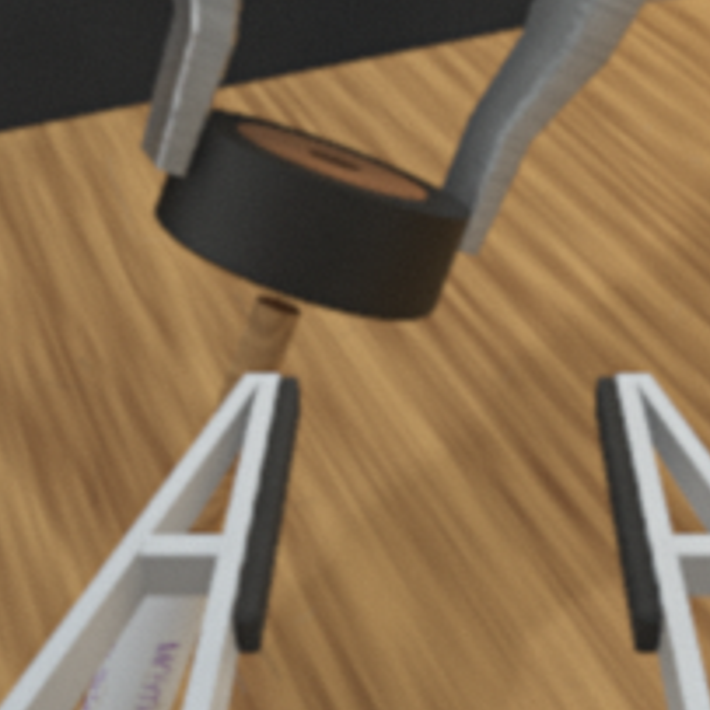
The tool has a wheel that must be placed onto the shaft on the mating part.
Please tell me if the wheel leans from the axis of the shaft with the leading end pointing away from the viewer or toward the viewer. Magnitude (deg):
0°
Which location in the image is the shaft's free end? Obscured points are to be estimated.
(279, 304)
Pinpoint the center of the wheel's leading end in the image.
(295, 260)
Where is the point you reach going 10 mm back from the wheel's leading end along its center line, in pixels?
(318, 201)
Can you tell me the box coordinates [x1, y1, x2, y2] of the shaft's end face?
[256, 294, 301, 315]
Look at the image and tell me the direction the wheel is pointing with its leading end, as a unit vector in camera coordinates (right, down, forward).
[-0.36, 0.93, 0.07]
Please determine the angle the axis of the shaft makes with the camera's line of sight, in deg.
74
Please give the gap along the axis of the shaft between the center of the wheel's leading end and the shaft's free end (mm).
7.6
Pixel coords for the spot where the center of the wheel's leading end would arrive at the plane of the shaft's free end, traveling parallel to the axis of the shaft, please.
(279, 304)
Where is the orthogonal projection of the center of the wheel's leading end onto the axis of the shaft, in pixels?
(295, 260)
